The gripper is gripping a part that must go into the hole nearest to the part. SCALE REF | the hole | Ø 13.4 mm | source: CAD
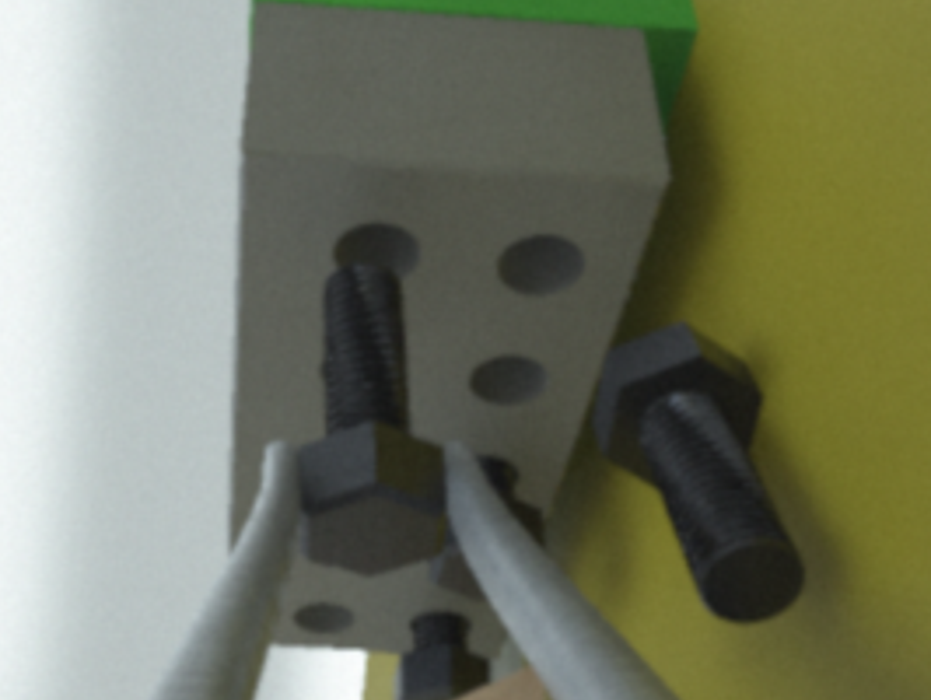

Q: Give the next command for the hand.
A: Tilt the part's rear end 2 degrees left, pivoting on its tip. Shift the part 2.0 mm right. Then push it straight in.
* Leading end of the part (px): (362, 287)
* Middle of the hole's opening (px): (376, 254)
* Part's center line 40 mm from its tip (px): (371, 514)
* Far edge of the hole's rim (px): (376, 284)
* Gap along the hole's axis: 7.1 mm
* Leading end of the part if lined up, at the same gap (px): (376, 289)
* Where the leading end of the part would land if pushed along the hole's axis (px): (363, 253)
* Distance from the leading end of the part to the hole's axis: 2.0 mm
